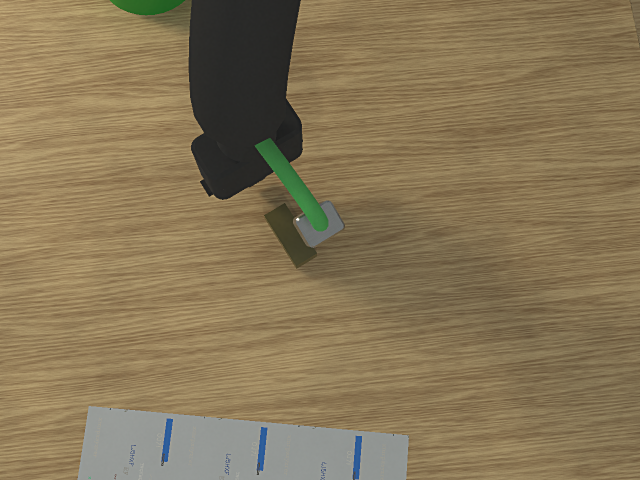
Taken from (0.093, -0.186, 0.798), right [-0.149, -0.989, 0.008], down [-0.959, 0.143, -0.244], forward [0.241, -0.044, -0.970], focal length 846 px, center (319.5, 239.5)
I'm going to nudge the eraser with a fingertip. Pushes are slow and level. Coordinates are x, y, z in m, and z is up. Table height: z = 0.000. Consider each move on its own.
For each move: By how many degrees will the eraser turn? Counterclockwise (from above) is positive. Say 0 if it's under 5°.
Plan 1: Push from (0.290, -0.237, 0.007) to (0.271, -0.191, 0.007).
-46
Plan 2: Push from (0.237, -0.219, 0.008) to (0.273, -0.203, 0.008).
0
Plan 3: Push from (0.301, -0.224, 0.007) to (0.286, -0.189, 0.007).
-48
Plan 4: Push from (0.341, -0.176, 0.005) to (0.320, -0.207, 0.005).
-18
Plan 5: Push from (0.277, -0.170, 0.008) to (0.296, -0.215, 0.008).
59
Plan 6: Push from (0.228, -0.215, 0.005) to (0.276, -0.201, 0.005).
0
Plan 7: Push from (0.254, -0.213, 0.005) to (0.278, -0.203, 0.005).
0
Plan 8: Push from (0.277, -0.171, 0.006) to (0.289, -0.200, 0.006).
39
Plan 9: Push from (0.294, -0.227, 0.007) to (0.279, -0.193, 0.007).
-45
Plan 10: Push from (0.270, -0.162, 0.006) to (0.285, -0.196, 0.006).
30
